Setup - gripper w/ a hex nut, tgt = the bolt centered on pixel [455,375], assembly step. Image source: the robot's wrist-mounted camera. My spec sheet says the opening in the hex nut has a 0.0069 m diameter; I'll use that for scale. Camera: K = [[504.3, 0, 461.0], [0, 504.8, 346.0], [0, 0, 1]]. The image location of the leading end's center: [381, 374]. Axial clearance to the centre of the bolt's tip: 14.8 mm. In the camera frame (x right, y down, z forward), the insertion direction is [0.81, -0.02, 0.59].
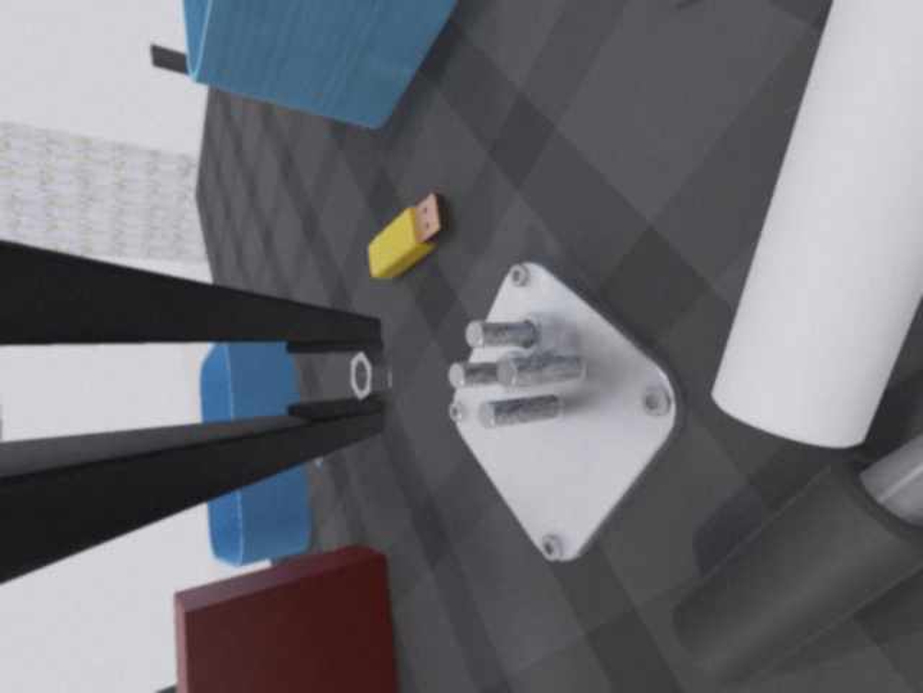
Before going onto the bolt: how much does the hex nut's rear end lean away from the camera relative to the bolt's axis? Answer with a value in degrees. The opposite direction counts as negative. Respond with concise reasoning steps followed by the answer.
If it were straight, the hex nut would be seen about 63° from end-on
It's seen about 63° from end-on
Its rear end leans 63 - 63 = 0°
=> 0
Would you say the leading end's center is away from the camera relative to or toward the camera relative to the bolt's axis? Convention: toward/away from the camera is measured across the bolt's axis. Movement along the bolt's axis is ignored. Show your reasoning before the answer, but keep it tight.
Leading end at [381, 374], bolt at [455, 375]
Gap along the axis ≈ 14.8 mm
Pushed straight on, it lands at [435, 371]
Its miss has a component of 19.7 px away from the camera
Scale that way ≈ 2.35 px/mm
Offset = 19.7 / 2.35 = 8.4 mm
=> Away
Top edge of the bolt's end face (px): [455, 363]
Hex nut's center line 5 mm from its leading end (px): [361, 375]
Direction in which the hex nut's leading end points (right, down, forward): [0.81, -0.02, 0.59]
